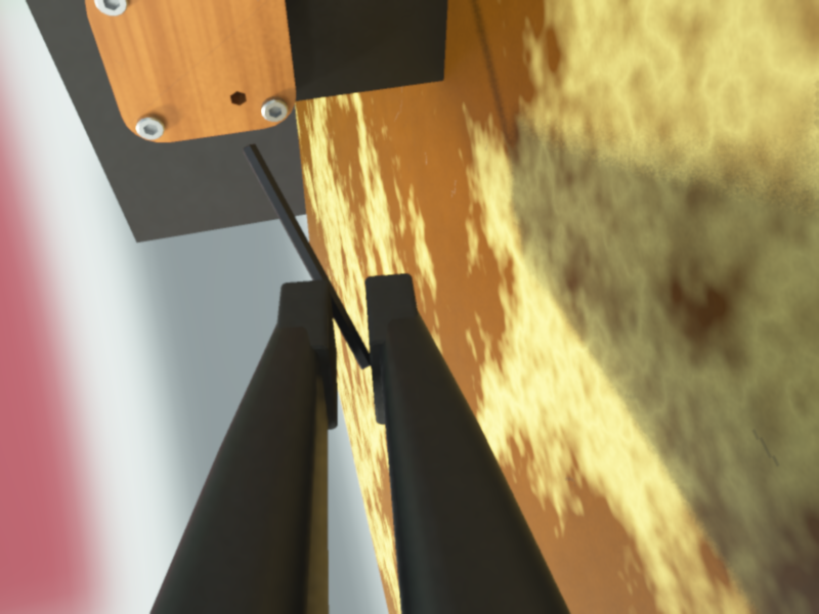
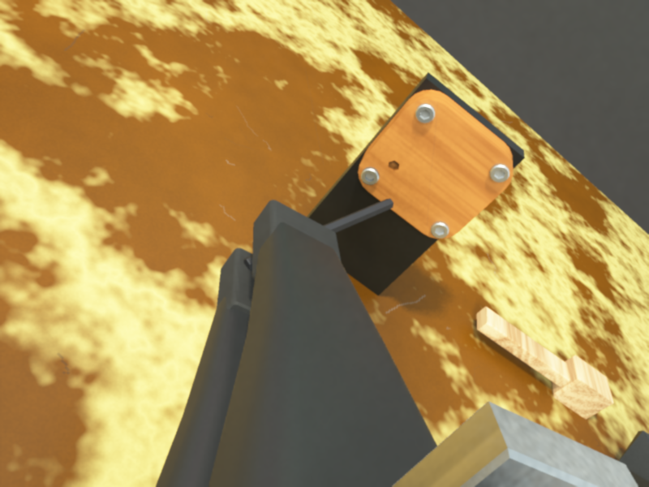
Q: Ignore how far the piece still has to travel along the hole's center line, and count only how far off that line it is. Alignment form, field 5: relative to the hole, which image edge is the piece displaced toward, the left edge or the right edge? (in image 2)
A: Right edge
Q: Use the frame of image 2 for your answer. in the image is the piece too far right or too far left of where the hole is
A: too far right
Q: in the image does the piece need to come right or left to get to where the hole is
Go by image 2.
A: left
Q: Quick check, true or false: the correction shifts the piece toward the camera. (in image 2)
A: True
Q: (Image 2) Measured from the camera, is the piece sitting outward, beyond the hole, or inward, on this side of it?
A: Outward
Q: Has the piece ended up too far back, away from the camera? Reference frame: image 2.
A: Yes
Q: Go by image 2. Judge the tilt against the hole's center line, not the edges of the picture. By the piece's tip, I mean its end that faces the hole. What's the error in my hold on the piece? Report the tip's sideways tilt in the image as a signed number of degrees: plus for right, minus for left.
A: 34°
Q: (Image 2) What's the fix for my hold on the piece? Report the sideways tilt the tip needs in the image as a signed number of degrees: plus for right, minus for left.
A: -34°
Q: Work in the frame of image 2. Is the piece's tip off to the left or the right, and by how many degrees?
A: The right, 34°
